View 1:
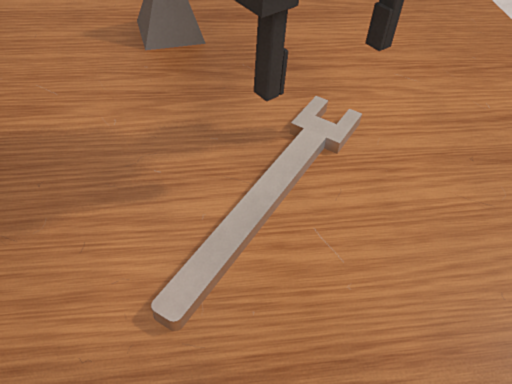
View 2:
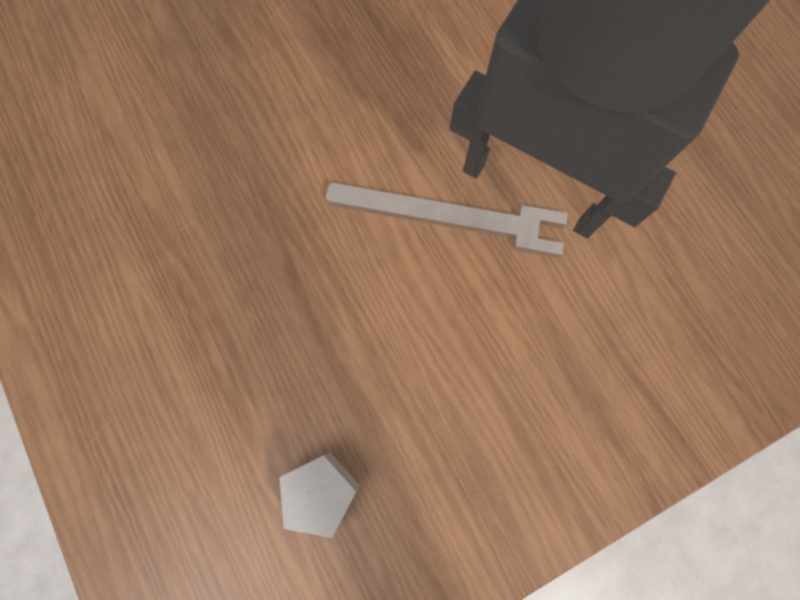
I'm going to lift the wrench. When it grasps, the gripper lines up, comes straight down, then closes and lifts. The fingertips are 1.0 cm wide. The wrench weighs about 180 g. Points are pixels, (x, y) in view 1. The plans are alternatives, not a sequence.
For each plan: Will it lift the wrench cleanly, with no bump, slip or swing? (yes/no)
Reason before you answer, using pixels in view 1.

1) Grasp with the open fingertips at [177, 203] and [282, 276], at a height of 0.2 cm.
Way in: clear.
The fingers overlap it by 0.6 cm from their tips.
Width at the pads: 1.4 cm
Once gripped, the pads press on it about 5° from head-on.
Weight: about 180 g
Center of mass: [276, 184], 4.3 cm horizontally from the middle of where it's gripped
The pads can hold that.
Answer: yes

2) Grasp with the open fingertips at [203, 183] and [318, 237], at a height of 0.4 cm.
Way in: clear.
The fingers overlap it by 0.4 cm from their tips.
Width at the pads: 1.3 cm
Once gripped, the pads press on it head-on.
Weight: about 180 g
Center of mass: [276, 184], 2.0 cm horizontally from the middle of where it's gripped
The pads can hold that.
Answer: yes

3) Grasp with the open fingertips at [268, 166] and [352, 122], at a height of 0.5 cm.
Way in: a finger hits the wrench at [274, 167].
Answer: no

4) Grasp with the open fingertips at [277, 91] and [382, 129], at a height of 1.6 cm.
Way in: clear.
Between the pads: nothing. They close 0.7 cm short of it.
Answer: no

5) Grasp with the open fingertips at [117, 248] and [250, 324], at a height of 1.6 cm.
Way in: clear.
Between the pads: nothing. They close 0.8 cm short of it.
Answer: no
